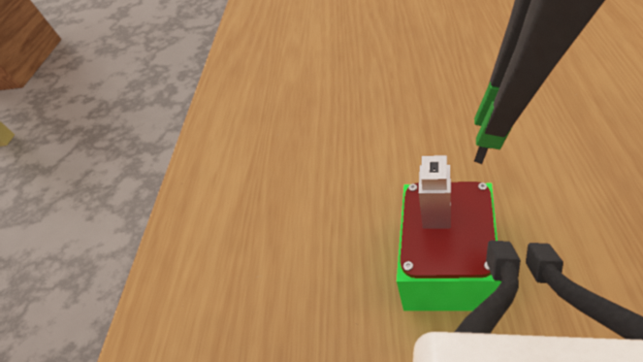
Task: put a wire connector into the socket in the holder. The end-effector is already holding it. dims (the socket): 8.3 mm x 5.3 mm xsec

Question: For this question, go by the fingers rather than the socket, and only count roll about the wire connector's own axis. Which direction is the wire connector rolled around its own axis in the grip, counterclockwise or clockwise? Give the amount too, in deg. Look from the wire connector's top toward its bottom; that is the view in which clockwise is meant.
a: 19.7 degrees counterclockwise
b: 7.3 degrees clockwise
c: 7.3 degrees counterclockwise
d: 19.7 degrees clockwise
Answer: d
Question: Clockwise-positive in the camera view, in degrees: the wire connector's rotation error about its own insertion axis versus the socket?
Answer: 19.7°
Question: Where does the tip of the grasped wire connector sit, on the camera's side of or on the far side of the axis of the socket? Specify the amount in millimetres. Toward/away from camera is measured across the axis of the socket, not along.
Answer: Camera's side, 0.7 mm
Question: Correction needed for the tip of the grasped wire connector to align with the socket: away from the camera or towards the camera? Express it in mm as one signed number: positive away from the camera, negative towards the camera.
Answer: 0.7
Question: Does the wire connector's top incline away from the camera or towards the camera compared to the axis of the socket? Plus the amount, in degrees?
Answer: Away, 0.6 degrees
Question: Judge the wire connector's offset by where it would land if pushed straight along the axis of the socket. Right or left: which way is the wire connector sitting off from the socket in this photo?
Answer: right
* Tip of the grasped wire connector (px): (479, 158)
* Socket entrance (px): (434, 167)
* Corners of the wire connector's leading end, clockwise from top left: (477, 152), (485, 155), (481, 165), (473, 161)
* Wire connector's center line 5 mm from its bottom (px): (481, 152)
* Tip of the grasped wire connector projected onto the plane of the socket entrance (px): (479, 168)
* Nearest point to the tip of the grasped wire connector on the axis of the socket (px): (433, 157)
